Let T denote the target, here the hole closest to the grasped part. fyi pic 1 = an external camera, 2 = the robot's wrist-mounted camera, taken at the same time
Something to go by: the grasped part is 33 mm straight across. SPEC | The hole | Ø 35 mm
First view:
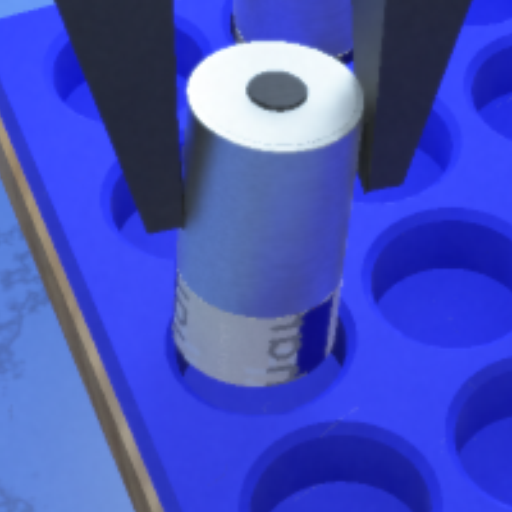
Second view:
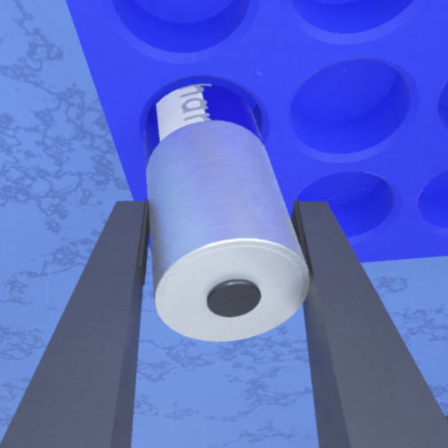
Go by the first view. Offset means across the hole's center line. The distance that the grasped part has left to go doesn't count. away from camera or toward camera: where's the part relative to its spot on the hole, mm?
away from camera, 1 mm
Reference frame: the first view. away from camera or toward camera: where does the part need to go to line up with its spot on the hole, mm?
toward camera, 1 mm
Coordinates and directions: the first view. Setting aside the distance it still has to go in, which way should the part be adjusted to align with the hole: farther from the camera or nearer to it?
Nearer
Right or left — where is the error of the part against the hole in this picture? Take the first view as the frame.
Left
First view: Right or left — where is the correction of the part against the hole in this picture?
Right
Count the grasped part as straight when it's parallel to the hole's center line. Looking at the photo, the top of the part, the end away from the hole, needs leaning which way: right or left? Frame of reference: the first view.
left
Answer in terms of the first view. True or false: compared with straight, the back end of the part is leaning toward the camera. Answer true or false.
false
